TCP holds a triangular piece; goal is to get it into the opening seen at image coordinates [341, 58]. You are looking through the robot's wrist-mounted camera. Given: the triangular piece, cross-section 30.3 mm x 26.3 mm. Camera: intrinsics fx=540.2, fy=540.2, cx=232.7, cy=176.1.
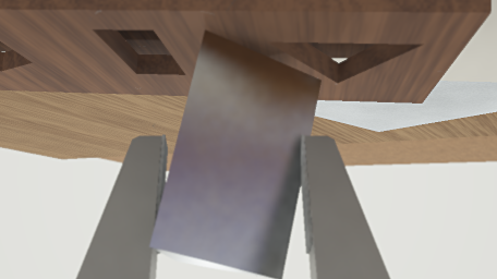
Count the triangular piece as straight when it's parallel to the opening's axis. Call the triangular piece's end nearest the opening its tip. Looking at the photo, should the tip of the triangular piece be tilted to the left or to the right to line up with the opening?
To the left.
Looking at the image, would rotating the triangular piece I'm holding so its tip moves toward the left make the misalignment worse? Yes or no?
No
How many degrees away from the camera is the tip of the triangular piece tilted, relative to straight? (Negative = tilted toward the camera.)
7°
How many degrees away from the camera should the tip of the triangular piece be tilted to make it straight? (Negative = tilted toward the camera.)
-7°
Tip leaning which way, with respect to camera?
Away from the camera.
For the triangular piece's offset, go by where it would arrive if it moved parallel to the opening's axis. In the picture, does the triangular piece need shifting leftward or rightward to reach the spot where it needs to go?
It needs shifting rightward.
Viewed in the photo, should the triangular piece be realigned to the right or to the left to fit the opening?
Right
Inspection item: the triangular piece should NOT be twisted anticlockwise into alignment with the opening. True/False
False
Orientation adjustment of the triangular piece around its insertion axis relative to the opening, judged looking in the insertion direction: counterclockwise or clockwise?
counterclockwise
